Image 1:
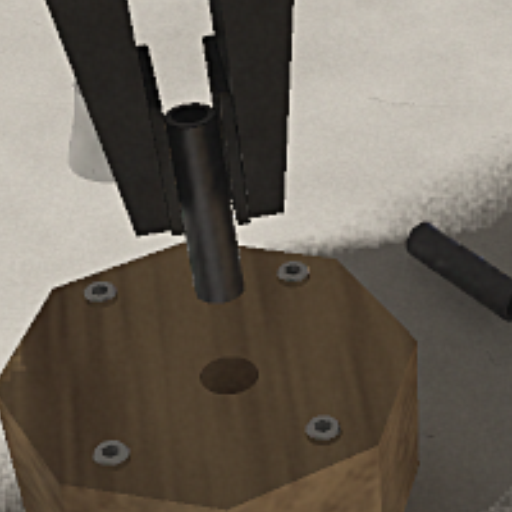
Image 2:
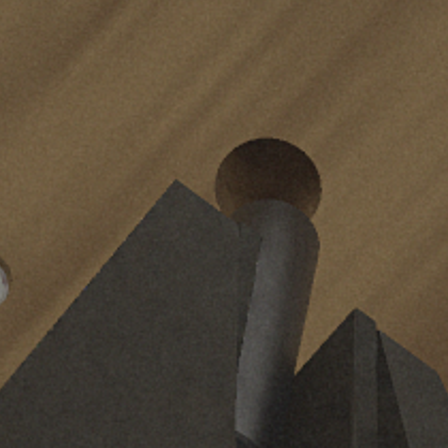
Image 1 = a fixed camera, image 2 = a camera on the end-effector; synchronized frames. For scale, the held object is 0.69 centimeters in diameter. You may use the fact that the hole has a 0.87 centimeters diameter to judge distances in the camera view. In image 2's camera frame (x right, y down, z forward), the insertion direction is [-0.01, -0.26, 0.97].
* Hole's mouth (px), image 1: (229, 375)
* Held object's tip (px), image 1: (220, 289)
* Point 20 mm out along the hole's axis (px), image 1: (215, 265)
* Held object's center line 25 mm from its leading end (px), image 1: (191, 124)
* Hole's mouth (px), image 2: (268, 188)
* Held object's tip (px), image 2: (269, 244)
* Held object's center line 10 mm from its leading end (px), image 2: (249, 319)
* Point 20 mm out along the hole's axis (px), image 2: (239, 288)
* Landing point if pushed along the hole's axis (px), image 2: (291, 160)
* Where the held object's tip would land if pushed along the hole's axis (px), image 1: (232, 388)
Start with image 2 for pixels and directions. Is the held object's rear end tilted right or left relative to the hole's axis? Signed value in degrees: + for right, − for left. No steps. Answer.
-1
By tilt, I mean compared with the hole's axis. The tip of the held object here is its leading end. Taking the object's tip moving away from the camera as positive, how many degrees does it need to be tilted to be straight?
6°
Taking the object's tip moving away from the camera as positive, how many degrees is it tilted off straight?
-6°
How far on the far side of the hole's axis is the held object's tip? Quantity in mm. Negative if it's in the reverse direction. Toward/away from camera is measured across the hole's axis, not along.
-2.8
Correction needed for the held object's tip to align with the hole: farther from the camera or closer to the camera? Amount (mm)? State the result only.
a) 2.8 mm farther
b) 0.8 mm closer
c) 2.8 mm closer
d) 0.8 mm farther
a
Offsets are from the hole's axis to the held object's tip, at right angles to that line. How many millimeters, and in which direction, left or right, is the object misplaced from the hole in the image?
1.2 mm, right
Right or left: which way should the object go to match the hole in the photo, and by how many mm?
Left, 1.2 mm
